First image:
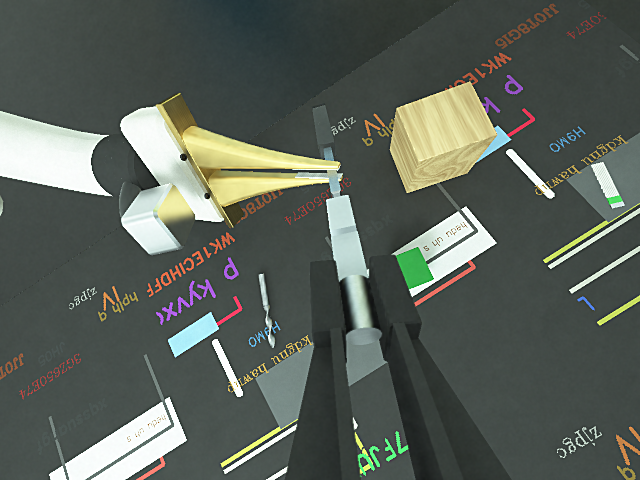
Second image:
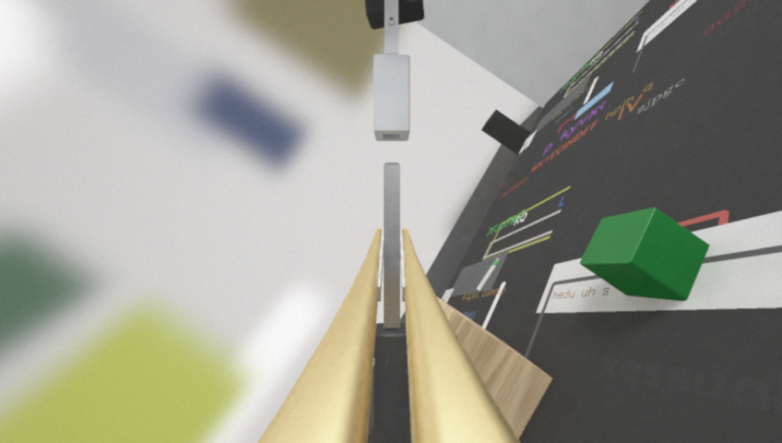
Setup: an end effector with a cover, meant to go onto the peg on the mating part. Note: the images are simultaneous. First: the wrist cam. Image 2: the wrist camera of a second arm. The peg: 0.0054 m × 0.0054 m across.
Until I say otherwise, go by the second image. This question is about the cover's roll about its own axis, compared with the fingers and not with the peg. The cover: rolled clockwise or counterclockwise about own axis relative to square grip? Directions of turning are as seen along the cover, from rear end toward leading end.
counterclockwise
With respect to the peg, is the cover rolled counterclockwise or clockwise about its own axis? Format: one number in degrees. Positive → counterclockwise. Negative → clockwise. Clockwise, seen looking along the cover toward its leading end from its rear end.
0.0
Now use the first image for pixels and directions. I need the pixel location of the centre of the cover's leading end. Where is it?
[339, 205]
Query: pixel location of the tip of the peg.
[336, 196]
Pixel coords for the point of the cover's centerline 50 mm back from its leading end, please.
[353, 281]
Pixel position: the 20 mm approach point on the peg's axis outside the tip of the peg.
[341, 219]
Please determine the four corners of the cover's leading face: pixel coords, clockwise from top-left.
[325, 199], [348, 194], [351, 212], [330, 216]
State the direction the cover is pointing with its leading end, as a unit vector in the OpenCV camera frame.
[-0.05, -0.68, 0.73]
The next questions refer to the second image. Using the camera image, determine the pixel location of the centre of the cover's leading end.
[391, 136]
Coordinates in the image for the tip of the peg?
[392, 163]
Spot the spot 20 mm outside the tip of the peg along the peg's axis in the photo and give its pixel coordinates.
[392, 104]
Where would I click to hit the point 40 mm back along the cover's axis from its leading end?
[391, 17]
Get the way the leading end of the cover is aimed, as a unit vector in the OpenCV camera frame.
[0.00, 1.00, 0.00]
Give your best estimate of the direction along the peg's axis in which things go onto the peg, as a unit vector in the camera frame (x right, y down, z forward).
[0.00, 1.00, -0.02]
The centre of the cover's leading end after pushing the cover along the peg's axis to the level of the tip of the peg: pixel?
[391, 163]
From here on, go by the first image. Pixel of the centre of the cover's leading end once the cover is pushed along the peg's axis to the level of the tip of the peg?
[337, 195]
